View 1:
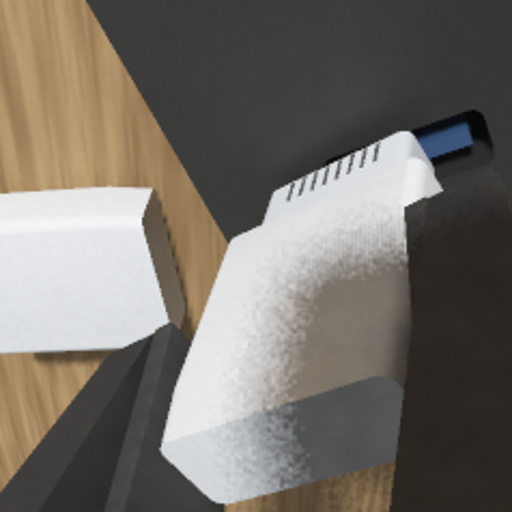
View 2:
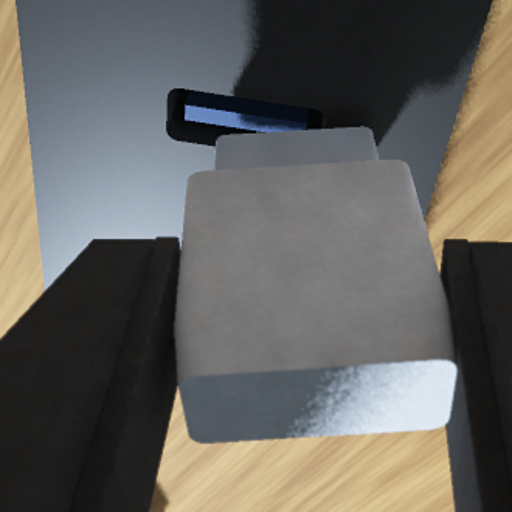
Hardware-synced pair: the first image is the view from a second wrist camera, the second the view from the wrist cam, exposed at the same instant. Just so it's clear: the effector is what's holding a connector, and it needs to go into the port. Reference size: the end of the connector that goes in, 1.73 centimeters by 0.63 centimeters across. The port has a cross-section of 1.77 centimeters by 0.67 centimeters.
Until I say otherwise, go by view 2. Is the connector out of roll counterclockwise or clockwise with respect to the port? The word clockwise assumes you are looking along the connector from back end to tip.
counterclockwise
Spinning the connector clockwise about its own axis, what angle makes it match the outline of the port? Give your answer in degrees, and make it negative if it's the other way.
10.0
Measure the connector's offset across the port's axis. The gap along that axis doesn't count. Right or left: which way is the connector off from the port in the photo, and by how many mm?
Right, 6.0 mm
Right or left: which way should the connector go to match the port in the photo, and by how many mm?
Left, 6.0 mm
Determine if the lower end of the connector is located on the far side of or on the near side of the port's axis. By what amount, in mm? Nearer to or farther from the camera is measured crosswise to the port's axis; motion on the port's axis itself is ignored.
far side, 1.0 mm
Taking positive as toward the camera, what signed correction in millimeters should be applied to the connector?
+1.0 mm
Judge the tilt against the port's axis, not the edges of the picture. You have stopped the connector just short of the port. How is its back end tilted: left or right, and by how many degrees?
Right, 6.6°
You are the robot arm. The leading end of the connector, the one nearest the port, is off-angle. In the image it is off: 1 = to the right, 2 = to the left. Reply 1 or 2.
2
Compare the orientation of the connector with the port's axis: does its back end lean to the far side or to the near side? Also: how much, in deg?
far side, 0.2°
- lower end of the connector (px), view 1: (351, 183)
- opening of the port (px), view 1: (407, 161)
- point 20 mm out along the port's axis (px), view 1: (416, 276)
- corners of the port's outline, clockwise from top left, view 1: (319, 162), (481, 106), (498, 160), (342, 211)
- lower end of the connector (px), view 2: (294, 154)
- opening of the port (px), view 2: (244, 125)
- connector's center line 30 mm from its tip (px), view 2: (313, 354)
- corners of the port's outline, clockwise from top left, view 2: (167, 86), (327, 111), (317, 162), (165, 139)
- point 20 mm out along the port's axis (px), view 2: (221, 234)
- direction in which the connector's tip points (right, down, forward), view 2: [-0.05, -0.67, 0.74]
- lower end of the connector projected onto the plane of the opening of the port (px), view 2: (296, 141)
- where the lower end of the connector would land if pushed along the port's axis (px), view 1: (351, 171)
